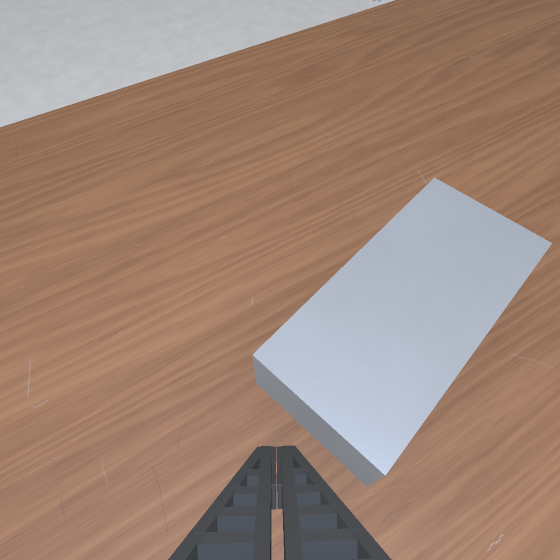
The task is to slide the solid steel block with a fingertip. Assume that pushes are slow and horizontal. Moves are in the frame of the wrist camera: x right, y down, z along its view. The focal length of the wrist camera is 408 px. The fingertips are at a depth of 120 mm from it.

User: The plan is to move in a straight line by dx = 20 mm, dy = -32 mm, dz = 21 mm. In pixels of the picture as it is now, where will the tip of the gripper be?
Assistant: (335, 336)

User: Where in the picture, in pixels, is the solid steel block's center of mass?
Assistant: (404, 312)

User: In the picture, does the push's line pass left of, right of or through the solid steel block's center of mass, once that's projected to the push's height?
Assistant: Left of it

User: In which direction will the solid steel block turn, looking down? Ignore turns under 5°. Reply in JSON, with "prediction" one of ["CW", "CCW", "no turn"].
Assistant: {"prediction": "CW"}

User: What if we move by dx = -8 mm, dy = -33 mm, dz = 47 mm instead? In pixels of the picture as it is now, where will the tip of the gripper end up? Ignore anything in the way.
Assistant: (256, 327)
